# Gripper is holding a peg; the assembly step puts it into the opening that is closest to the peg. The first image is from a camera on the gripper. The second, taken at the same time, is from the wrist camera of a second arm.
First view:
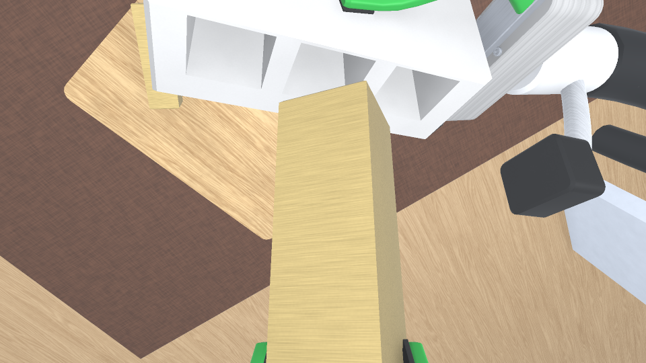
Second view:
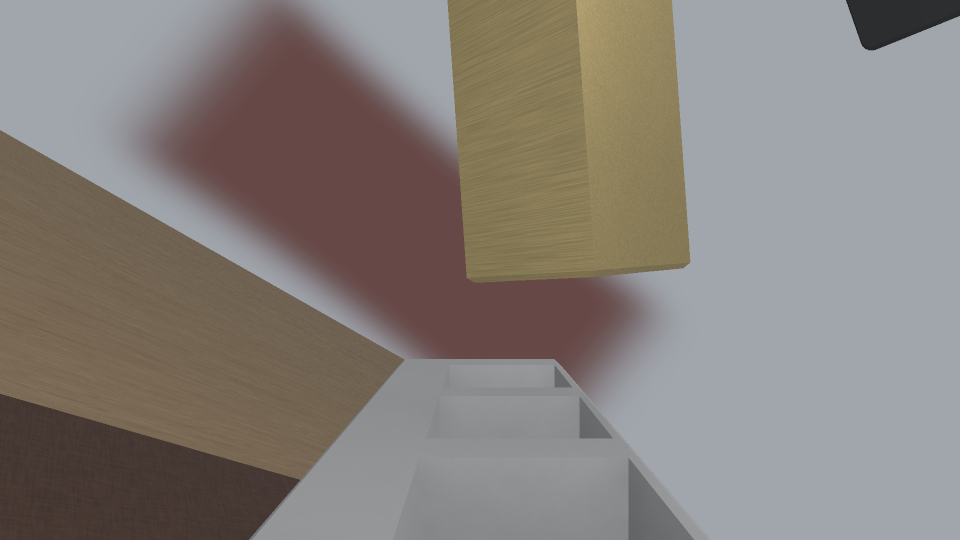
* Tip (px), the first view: (337, 113)
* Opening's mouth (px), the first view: (326, 78)
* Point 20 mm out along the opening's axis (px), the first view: (327, 114)
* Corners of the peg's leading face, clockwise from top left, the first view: (283, 101), (363, 80), (386, 123), (317, 137)
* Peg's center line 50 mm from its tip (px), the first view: (339, 238)
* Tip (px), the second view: (577, 275)
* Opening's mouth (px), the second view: (513, 414)
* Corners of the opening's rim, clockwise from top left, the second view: (439, 396), (579, 396), (613, 438), (425, 438)
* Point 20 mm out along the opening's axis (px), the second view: (513, 319)
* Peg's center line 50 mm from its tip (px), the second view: (561, 41)
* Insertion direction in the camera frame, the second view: [0.00, 1.00, 0.00]
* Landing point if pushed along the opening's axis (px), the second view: (577, 412)
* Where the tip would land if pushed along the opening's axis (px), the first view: (334, 56)
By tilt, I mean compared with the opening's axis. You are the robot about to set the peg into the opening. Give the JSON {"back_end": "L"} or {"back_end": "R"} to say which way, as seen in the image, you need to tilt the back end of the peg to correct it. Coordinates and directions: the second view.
{"back_end": "R"}
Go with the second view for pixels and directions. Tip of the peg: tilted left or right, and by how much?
Right by 4°
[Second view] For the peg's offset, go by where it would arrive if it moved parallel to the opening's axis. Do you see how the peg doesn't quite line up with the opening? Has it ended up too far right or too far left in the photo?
It's ended up too far right.
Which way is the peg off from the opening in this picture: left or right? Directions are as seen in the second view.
right
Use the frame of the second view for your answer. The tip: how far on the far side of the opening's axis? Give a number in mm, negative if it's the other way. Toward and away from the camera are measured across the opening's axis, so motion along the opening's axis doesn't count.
2.8
